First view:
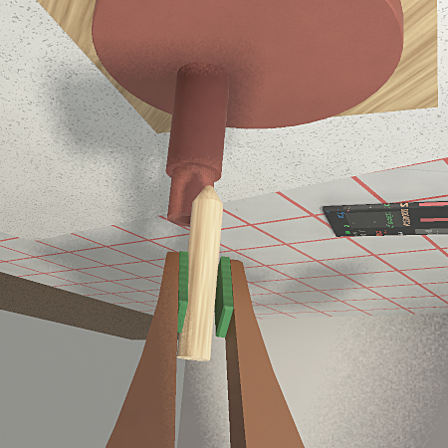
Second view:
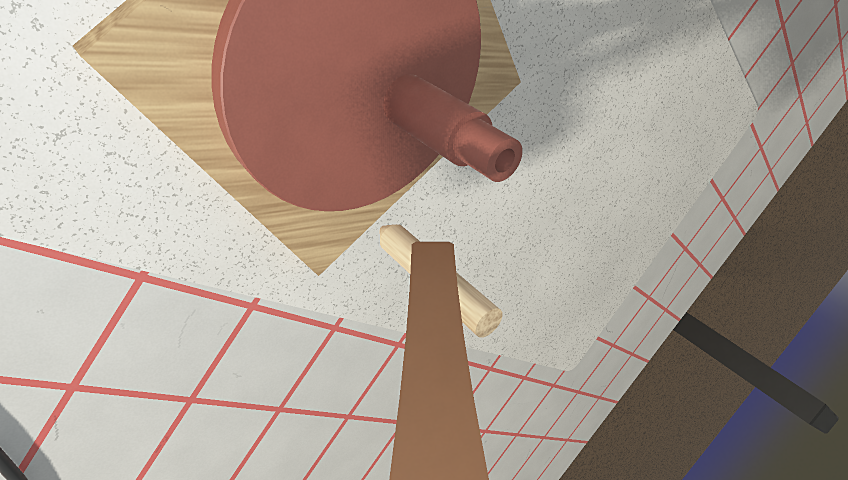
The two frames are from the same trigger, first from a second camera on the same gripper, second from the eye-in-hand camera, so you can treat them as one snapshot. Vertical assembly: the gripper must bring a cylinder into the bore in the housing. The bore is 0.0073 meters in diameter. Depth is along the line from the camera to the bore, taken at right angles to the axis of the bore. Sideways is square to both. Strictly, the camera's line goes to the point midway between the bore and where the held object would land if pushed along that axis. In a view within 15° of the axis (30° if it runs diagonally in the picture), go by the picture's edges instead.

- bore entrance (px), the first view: (188, 220)
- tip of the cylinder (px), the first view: (209, 187)
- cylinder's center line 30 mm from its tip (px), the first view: (197, 317)
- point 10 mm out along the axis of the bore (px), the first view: (185, 252)
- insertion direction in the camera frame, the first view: [0.09, -0.95, 0.29]
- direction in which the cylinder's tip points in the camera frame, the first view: [0.09, -0.95, 0.29]
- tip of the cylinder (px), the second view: (382, 228)
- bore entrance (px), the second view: (505, 160)
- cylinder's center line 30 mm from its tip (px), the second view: (461, 298)
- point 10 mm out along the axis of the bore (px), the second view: (530, 176)
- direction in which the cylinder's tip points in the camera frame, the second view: [-0.59, -0.49, 0.64]
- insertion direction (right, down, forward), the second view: [-0.59, -0.49, 0.64]
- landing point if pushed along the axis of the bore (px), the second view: (368, 215)
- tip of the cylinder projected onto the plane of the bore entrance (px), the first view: (211, 160)
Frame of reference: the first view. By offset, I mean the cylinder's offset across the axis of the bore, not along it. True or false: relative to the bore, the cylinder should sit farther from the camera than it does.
True
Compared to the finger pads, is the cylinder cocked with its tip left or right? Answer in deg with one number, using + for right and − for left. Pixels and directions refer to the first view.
0.0
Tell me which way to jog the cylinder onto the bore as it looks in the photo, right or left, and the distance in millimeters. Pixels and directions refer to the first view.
Left, 4 millimeters
